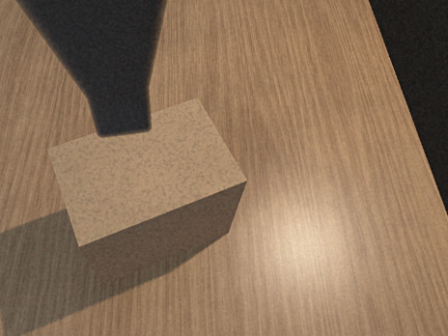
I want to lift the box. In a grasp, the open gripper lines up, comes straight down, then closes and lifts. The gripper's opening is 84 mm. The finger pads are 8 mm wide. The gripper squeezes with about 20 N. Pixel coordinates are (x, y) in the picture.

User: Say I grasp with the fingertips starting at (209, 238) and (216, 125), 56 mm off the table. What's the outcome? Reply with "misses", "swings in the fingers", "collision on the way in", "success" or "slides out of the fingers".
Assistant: slides out of the fingers
